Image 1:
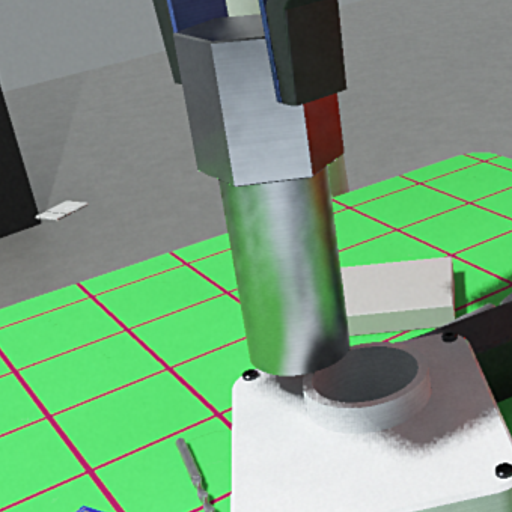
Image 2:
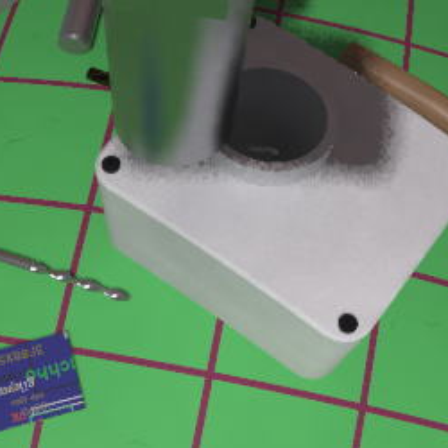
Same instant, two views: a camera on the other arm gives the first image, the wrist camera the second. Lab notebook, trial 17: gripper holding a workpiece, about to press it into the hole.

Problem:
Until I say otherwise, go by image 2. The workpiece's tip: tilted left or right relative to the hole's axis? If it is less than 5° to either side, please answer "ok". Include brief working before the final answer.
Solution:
Tip at (173, 117)
30 mm back along its center line: (176, 42)
If it were straight, that would be at (173, 45)
The difference has a component of 2.0 px right
At about 4.83 px/mm, that's 2.0 / 4.83 = 0.4 mm
Its back end leans asin(0.4 / 30) = 1° that way, so its tip points left
Final answer: ok
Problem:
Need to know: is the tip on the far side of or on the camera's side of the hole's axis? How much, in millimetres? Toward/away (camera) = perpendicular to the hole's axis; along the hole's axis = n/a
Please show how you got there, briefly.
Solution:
Image 2: tip at (173, 117), hole at (269, 113)
Image 1: tip at (300, 349), hole at (365, 373)
Let g be the gap along the axis, d the offset away from image 2's camera, and s the offset to the right in image 2
s ≈ -23.1 mm
In image 2 it looks -6.1 mm out along the axis: 0.56 g + 0.83 d + 0.09 s = -6.1
In image 1 it looks 9.9 mm out along the axis: 0.86 g + 0.26 d - 0.43 s = 9.9
Solving: g = 1.8 mm, d = -6.1 mm
Final answer: Camera's side, 6.1 mm
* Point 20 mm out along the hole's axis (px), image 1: (355, 309)
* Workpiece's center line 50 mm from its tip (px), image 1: (276, 187)
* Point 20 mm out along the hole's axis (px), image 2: (279, 68)
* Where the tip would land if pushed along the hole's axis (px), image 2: (173, 121)
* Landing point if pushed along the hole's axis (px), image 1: (301, 355)
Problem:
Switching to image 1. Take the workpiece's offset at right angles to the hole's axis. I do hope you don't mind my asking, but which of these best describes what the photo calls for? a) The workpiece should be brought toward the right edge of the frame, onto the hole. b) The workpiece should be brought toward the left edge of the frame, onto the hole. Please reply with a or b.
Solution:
a
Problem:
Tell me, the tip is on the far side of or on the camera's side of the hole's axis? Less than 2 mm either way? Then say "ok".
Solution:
Far side
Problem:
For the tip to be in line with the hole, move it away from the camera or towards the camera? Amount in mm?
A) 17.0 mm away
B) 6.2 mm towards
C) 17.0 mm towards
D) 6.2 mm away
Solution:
C
